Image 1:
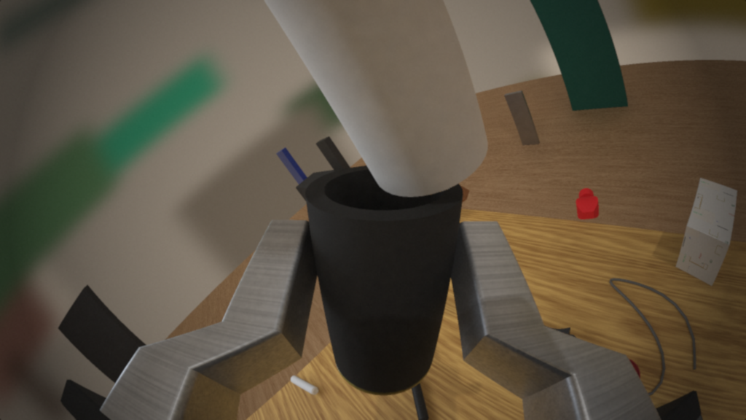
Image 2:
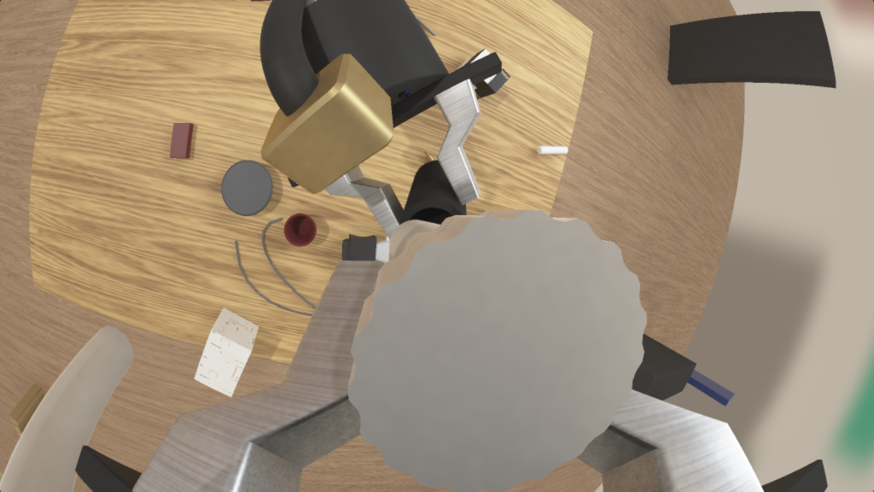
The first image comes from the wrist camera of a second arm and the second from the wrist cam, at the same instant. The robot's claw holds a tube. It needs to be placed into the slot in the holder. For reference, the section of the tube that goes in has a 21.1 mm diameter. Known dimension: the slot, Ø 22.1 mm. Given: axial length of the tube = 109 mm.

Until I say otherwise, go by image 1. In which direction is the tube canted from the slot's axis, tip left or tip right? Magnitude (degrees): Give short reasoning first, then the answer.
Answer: Tip at (430, 157)
20 mm back along its center line: (384, 53)
If it were straight, that would be at (431, 44)
The difference has a component of 48.1 px left
At about 6.48 px/mm, that's 48.1 / 6.48 = 7.4 mm
Its back end leans asin(7.4 / 20) = 22° that way, so its tip points right
Answer: Right, 22 deg
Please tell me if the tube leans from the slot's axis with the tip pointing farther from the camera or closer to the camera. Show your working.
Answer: If it were straight, the tube would be seen about 77° from end-on
It's seen about 56° from end-on
Its back end leans 77 - 56 = 21° closer to the camera, so its tip points farther from the camera
Answer: Farther
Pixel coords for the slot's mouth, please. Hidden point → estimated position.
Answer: (384, 185)
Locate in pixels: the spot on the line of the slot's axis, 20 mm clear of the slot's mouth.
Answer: (382, 73)
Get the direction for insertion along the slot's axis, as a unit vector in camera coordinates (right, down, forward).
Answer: [0.02, 0.91, 0.42]
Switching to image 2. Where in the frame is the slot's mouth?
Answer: (433, 230)
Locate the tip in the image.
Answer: (414, 245)
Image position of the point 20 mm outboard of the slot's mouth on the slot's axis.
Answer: (429, 259)
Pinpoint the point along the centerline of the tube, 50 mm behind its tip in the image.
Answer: (429, 264)
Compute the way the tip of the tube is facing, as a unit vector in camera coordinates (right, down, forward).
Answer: [-0.15, -0.10, 0.98]
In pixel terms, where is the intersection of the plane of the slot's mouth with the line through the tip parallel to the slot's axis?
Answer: (416, 238)
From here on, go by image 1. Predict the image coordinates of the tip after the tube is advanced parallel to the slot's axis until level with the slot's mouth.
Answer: (429, 185)
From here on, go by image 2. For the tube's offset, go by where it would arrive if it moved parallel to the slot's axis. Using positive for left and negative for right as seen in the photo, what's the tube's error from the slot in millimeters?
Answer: +6.6 mm
